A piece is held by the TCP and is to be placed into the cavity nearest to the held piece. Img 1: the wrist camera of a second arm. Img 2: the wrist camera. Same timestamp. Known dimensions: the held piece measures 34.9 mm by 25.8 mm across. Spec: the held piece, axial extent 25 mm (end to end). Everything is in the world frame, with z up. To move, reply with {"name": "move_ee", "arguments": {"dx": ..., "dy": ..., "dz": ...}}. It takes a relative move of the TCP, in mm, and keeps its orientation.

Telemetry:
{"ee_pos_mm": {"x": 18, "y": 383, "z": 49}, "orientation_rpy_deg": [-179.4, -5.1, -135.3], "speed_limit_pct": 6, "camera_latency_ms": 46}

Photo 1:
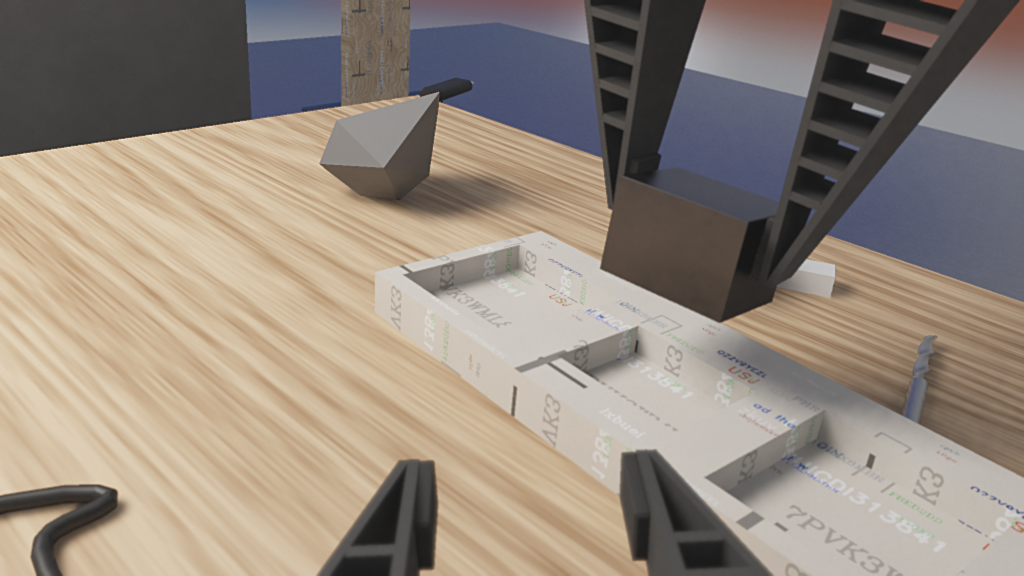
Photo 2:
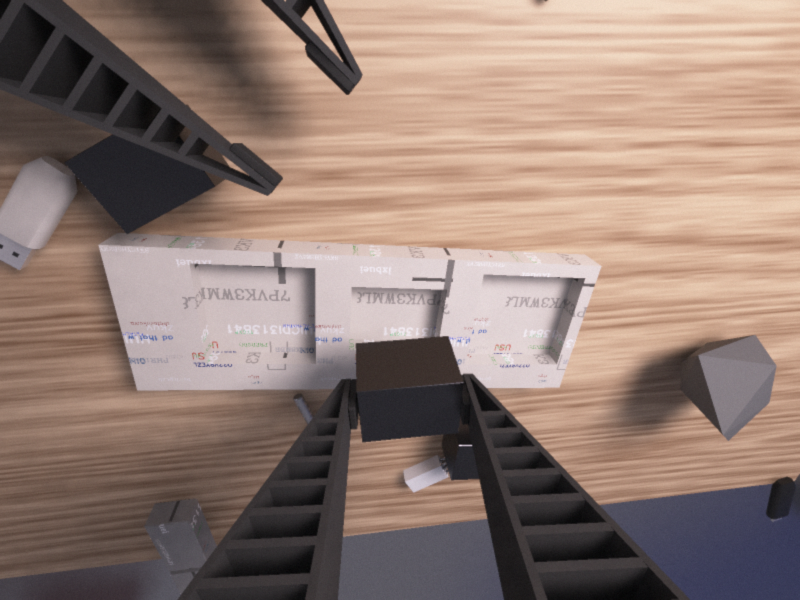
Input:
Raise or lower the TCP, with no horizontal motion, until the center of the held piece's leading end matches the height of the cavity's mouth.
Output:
{"name": "move_ee", "arguments": {"dx": 0, "dy": 0, "dz": -23}}
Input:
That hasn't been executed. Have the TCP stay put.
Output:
{"name": "move_ee", "arguments": {"dx": 0, "dy": 0, "dz": 0}}
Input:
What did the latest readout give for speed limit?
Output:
6%
